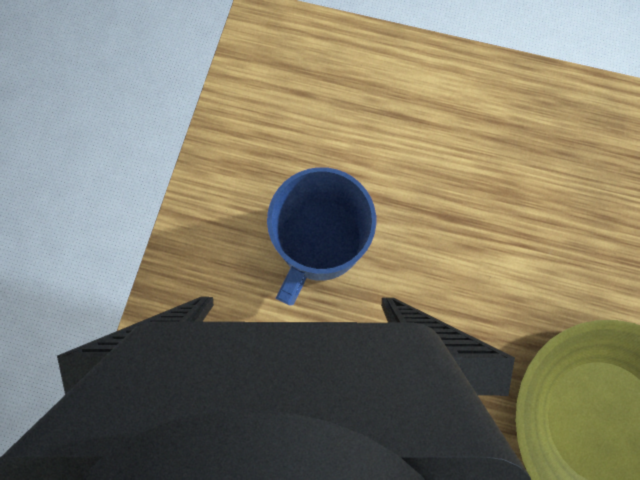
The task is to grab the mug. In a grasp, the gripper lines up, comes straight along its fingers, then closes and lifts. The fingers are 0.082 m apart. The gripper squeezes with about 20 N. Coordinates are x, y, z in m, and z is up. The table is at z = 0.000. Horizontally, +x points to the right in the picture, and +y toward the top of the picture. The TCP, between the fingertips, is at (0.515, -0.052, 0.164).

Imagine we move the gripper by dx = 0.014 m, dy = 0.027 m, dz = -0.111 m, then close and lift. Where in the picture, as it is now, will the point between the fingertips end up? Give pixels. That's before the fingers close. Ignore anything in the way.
(322, 268)

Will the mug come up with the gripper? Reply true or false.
true
